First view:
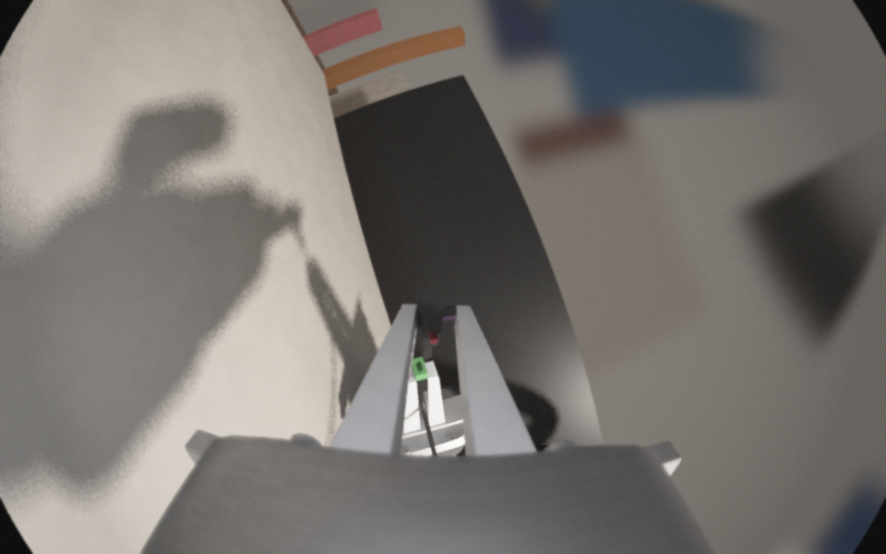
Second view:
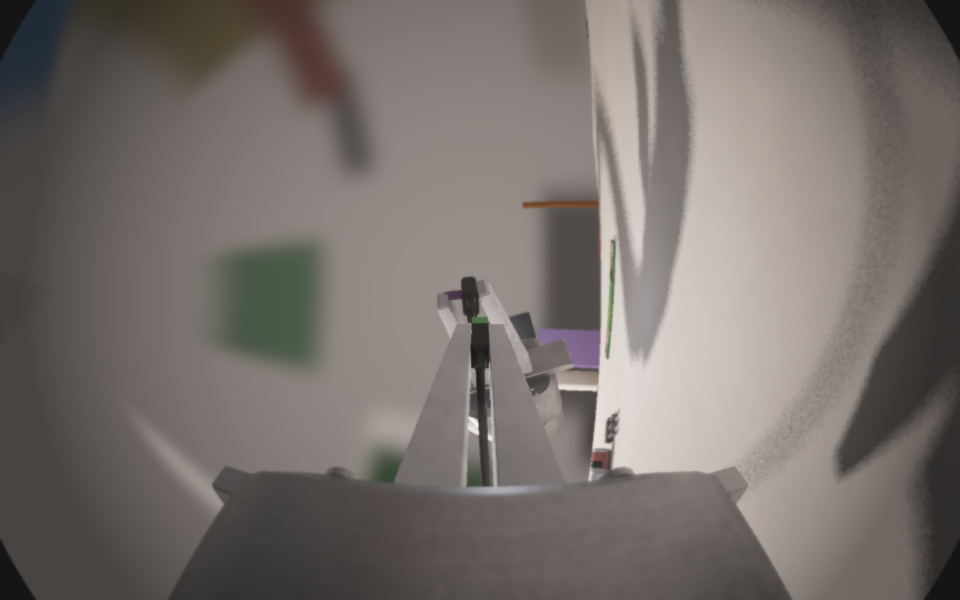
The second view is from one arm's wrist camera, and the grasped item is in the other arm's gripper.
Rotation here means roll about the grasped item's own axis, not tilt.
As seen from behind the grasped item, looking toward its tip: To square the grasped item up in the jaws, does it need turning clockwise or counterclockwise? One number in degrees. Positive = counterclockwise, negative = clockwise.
-15

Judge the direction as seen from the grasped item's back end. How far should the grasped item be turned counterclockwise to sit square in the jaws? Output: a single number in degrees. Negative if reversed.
-15

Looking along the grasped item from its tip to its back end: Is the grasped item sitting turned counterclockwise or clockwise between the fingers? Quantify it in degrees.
clockwise, 15°

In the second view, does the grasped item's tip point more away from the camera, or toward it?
toward
